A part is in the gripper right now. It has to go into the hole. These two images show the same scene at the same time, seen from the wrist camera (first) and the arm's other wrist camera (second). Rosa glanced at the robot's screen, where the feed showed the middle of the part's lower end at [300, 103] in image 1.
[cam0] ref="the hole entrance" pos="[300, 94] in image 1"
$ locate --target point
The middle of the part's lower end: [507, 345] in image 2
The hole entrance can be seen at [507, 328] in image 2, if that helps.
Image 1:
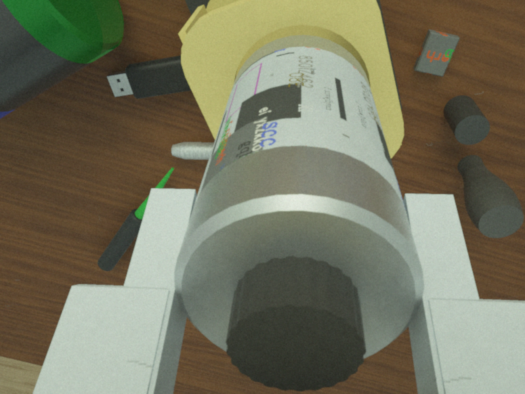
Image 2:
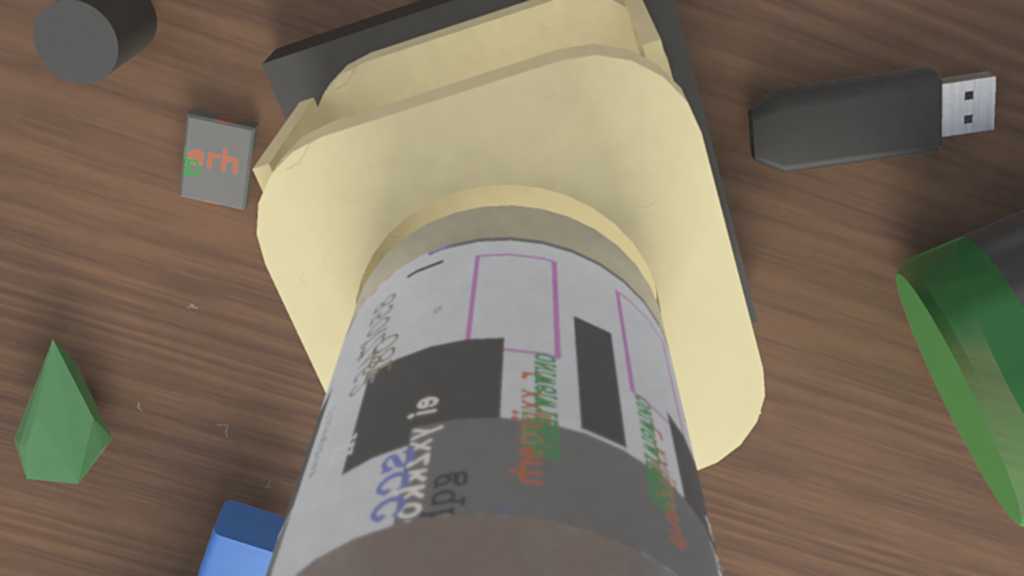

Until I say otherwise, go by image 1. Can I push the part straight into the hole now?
Yes. It's lined up and straight, so push it straight in.
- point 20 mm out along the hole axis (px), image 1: [300, 118]
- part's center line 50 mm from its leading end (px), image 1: [298, 176]
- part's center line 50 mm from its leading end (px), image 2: [498, 540]
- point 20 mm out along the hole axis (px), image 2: [504, 389]
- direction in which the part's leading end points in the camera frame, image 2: [0.02, -0.44, 0.90]
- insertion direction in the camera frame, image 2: [0.02, -0.44, 0.90]
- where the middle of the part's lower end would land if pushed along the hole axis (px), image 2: [508, 326]
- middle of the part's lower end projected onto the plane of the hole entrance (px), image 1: [300, 95]

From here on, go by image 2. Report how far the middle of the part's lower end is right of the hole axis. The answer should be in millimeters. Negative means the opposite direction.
0
